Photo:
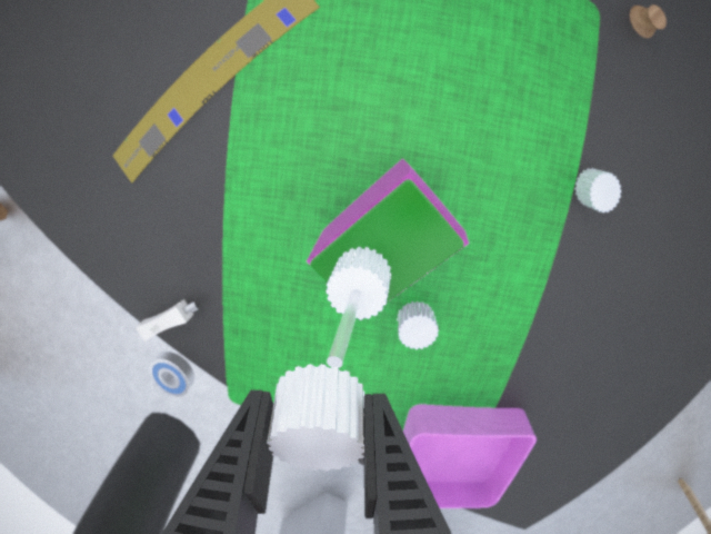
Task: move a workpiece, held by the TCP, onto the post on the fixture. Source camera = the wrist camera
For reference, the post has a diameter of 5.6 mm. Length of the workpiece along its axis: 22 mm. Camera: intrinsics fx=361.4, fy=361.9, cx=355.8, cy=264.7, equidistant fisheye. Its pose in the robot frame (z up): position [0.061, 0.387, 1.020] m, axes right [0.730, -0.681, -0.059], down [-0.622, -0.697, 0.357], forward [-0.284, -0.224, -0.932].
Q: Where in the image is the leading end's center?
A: (320, 392)
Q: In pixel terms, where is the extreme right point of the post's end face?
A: (342, 364)
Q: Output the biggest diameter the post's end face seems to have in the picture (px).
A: 16 px
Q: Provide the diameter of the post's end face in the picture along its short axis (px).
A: 11 px
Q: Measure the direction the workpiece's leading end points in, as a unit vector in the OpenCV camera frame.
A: [-0.01, -0.54, 0.84]
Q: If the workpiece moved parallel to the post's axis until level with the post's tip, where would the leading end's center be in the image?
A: (330, 363)
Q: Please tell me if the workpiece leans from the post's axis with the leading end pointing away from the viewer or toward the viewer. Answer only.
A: toward
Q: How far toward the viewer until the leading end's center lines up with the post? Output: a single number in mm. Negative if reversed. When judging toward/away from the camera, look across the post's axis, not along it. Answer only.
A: 1.2
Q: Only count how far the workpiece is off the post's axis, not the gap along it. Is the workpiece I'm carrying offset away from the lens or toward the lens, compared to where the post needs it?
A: It's offset away from the lens.
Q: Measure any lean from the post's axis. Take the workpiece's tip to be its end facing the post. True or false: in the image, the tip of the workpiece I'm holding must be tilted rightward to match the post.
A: True
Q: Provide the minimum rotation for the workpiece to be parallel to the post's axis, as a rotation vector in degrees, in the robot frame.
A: [-11, -3, -2]
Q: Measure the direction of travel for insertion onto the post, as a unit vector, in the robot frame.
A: [0.14, 0.00, -0.99]
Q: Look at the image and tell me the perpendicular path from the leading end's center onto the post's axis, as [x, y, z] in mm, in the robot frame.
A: [1.7, -0.6, 0.3]
